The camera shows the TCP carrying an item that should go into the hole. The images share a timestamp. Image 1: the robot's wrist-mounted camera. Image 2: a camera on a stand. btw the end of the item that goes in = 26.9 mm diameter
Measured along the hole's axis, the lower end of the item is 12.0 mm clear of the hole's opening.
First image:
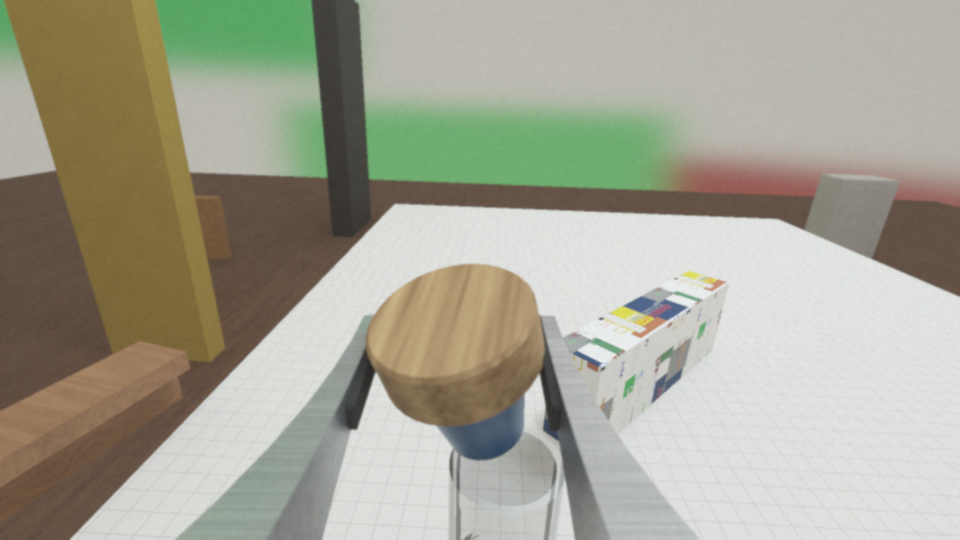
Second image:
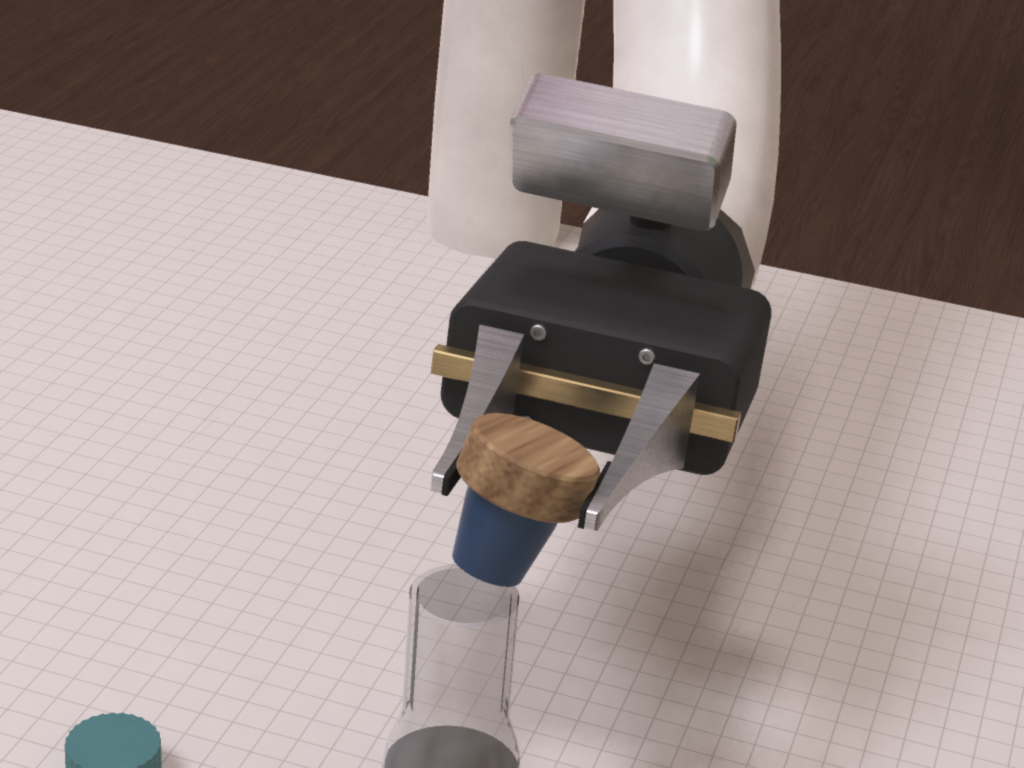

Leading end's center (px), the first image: [485, 423]
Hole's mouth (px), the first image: [506, 462]
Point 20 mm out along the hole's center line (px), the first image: [510, 402]
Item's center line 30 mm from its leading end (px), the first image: [459, 342]
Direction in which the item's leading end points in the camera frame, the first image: [0.21, 0.81, 0.55]
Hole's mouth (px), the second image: [464, 594]
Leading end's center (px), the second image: [486, 566]
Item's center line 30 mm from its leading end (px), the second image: [525, 473]
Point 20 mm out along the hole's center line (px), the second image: [468, 535]
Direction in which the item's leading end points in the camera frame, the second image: [-0.36, 0.88, 0.31]
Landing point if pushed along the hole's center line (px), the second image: [484, 602]
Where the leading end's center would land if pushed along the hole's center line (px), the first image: [483, 458]

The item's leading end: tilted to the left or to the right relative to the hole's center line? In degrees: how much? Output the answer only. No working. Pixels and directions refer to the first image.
Right, 13°

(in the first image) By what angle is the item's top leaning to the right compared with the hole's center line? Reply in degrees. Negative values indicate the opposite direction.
-13

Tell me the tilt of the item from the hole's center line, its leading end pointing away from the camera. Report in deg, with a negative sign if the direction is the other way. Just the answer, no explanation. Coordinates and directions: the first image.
15

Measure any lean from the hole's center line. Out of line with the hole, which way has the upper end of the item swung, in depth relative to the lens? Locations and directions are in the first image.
Toward the lens

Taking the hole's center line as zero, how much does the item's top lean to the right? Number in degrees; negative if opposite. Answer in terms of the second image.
17

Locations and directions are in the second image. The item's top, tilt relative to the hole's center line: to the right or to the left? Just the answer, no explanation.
Right
